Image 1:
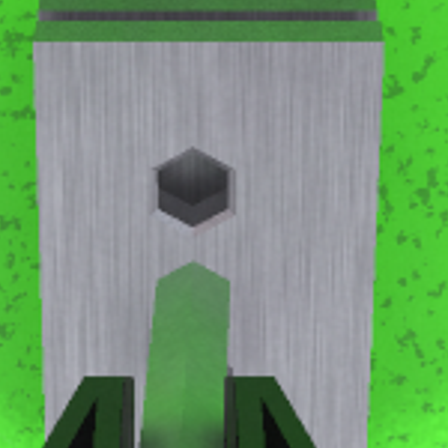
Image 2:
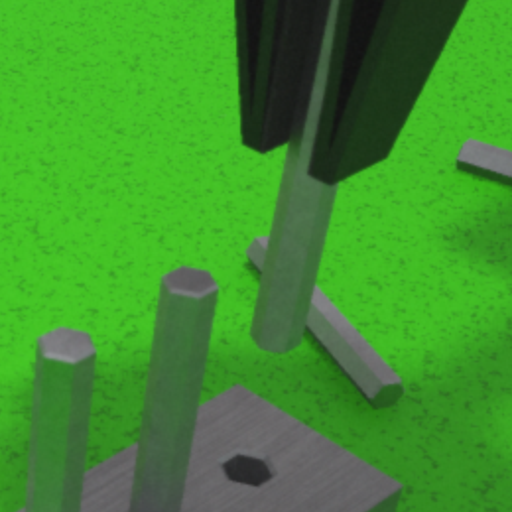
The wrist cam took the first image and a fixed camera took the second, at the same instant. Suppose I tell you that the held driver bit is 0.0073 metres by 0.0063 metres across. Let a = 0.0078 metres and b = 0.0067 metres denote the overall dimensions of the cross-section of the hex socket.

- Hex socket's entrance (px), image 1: [193, 193]
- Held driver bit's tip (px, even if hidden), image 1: [193, 298]
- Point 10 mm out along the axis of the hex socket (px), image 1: [193, 236]
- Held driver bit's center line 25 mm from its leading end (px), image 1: [185, 420]
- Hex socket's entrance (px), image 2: [247, 466]
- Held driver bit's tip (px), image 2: [274, 342]
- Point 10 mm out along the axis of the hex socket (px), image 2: [258, 416]
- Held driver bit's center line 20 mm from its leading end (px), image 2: [302, 214]
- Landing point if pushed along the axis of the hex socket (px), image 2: [247, 466]
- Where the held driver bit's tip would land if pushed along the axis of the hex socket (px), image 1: [192, 191]
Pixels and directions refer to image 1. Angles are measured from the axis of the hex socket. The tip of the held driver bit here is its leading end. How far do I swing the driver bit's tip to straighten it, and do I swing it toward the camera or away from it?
3°, toward the camera
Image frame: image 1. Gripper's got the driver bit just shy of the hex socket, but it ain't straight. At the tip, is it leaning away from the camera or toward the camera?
Away
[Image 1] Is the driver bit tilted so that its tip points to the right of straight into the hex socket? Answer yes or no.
yes
